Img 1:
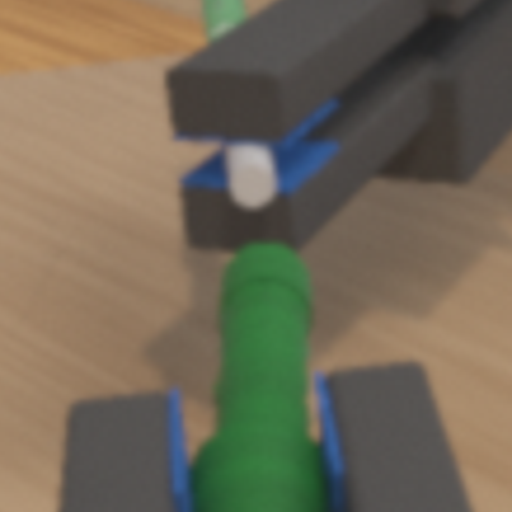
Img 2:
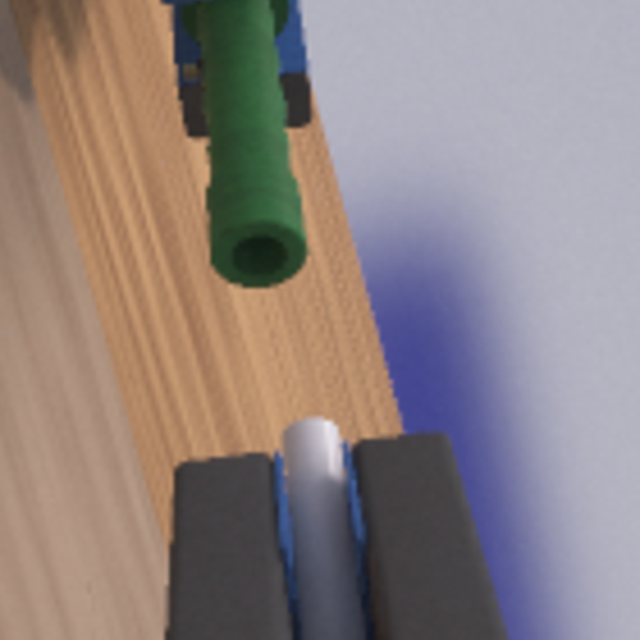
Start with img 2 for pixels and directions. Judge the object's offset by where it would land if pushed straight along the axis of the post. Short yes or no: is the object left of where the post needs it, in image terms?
Yes
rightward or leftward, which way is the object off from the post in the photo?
leftward
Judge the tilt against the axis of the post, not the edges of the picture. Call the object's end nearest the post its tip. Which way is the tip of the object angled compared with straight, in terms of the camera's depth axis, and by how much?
Toward the camera, 4°
